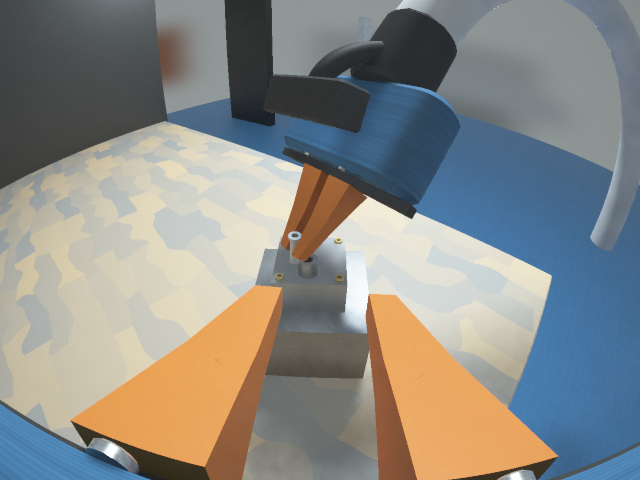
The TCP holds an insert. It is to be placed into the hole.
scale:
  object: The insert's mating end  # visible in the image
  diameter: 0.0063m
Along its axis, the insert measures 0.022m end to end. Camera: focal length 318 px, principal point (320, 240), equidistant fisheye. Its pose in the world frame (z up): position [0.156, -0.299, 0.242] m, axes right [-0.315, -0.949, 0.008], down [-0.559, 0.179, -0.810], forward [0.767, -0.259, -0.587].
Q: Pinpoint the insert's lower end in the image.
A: (294, 260)
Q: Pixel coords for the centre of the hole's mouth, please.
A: (307, 258)
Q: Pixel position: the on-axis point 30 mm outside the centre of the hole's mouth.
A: (307, 221)
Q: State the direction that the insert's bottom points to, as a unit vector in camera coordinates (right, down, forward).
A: [-0.07, 0.77, 0.64]
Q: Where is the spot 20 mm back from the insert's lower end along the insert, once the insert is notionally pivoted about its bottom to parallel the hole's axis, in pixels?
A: (293, 236)
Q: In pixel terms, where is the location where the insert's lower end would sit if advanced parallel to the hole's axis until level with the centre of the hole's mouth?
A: (294, 262)
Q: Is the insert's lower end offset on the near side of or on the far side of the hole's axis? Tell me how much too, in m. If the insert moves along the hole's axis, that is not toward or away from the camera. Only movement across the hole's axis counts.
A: Near side, 0.0032 m
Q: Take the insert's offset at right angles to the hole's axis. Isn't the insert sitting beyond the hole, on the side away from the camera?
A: No
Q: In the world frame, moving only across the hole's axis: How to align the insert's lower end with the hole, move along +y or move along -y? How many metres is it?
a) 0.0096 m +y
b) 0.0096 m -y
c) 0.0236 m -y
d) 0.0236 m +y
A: b
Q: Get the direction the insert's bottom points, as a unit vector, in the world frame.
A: [0.08, 0.03, -1.00]
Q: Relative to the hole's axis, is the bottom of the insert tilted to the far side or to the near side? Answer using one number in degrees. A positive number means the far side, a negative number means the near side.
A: +4
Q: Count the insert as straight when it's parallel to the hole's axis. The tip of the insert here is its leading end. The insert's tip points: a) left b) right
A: a
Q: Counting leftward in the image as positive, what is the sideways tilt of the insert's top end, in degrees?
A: -3°
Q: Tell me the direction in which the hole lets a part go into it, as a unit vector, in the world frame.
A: [0.00, 0.00, -1.00]
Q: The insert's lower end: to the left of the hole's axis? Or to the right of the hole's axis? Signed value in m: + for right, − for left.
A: -0.0090
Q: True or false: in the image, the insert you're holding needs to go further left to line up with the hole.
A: False
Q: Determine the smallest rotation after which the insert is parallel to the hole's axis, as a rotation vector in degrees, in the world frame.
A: [-2, 5, 0]
